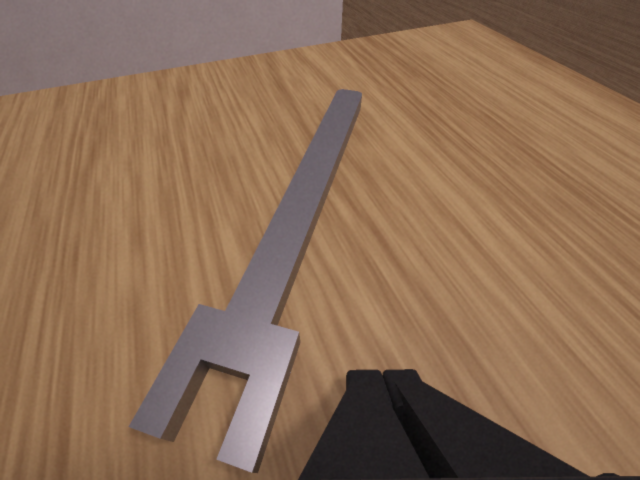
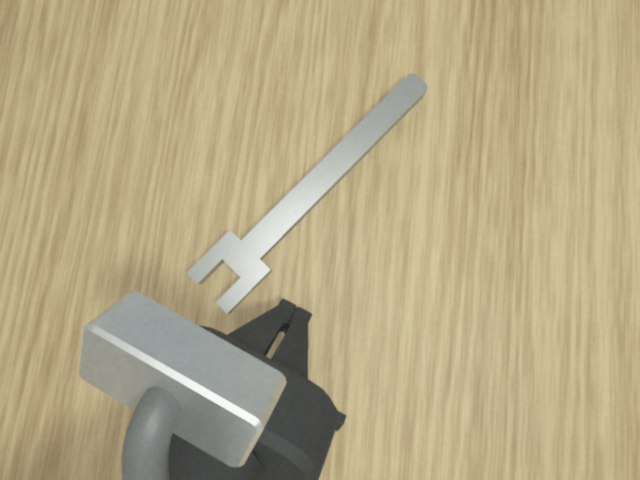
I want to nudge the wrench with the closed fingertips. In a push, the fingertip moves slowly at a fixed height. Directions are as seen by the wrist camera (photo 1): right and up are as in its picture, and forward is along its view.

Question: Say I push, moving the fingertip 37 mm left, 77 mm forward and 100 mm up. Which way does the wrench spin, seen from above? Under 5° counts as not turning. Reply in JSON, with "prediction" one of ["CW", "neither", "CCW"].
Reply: {"prediction": "CCW"}

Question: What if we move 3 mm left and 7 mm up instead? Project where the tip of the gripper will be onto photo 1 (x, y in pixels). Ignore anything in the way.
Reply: [370, 364]
